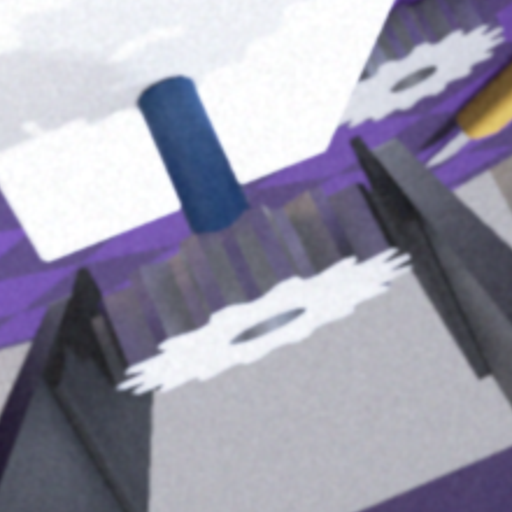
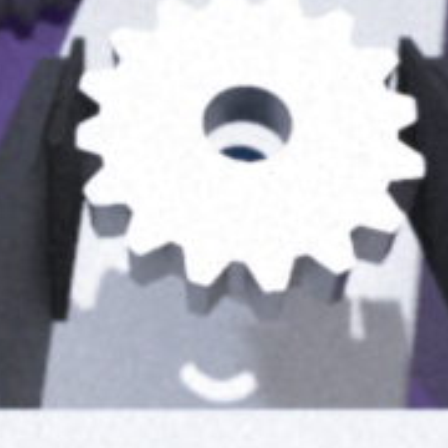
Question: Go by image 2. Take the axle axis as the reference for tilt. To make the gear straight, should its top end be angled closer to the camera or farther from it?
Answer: It should be angled farther from the camera.
